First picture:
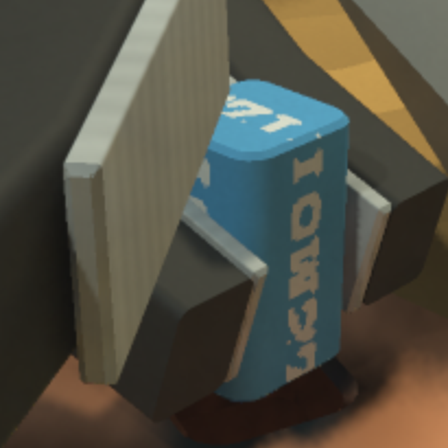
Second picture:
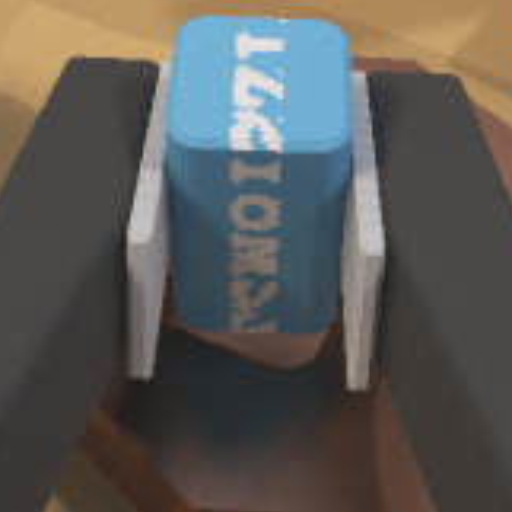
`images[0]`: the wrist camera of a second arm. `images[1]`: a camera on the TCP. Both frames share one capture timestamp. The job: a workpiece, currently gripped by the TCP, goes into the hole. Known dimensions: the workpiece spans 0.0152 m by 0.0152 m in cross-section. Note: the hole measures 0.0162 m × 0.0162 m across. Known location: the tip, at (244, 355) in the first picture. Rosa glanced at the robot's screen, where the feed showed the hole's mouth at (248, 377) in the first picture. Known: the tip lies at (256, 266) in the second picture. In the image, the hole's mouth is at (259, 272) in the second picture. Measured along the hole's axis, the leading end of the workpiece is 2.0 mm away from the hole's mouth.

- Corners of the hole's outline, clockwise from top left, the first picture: (142, 358), (288, 318), (356, 397), (203, 443)
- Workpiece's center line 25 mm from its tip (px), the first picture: (252, 121)
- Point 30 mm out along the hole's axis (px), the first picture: (255, 104)
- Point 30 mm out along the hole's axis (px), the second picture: (281, 41)
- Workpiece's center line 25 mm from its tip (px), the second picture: (260, 82)
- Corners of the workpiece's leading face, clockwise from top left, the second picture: (189, 205), (328, 211), (330, 333), (177, 327)
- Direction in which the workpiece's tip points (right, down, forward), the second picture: [0.00, 0.78, 0.63]
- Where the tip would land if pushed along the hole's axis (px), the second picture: (255, 280)
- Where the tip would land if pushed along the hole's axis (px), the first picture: (244, 372)
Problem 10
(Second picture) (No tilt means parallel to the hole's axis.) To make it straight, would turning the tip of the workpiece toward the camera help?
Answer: Yes
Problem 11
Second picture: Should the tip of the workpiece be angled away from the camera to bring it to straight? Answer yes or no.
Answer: no
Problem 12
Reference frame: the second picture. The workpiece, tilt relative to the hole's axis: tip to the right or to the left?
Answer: Right
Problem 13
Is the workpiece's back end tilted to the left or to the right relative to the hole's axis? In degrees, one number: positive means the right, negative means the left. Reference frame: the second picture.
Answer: -3
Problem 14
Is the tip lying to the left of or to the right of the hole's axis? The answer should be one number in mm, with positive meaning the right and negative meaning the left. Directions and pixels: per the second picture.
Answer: 0
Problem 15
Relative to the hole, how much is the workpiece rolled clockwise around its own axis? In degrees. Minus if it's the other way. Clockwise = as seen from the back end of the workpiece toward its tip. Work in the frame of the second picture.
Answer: -21
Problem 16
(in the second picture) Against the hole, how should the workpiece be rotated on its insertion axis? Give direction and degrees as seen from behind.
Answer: Clockwise 21°
